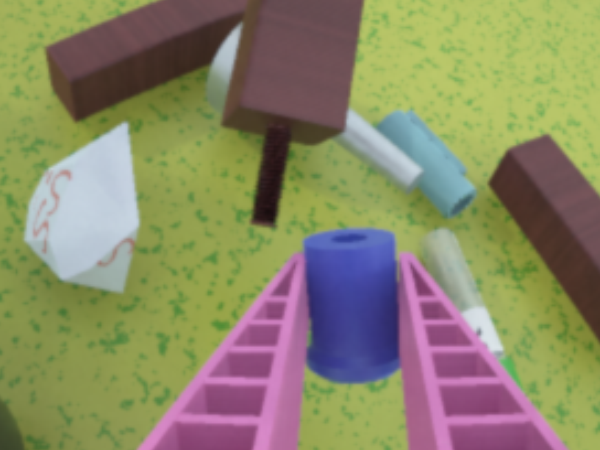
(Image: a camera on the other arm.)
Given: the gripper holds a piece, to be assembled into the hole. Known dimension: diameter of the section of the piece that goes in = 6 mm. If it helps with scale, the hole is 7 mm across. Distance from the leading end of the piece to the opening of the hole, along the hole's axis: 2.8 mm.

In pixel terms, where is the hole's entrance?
(348, 238)

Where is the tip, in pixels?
(263, 225)

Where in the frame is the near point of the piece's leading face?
(263, 224)

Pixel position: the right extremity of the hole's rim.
(366, 236)

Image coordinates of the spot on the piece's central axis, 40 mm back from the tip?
(296, 38)

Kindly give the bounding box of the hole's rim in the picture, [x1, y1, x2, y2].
[330, 234, 367, 242]

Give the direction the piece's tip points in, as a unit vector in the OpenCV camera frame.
[-0.15, 0.98, -0.09]

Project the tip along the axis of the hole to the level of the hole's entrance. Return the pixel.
(264, 239)

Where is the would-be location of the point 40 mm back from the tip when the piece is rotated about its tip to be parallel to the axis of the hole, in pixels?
(246, 24)

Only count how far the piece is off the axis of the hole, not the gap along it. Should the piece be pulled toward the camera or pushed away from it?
pulled

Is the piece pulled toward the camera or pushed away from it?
pushed

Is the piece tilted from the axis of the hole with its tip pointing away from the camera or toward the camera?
Toward

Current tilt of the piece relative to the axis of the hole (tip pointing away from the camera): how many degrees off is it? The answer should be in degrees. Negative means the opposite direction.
-16

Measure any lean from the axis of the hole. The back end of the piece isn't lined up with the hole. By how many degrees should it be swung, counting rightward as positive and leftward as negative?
-14°

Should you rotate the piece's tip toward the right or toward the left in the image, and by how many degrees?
Toward the right, 14°

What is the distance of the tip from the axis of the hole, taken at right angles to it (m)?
0.017 m
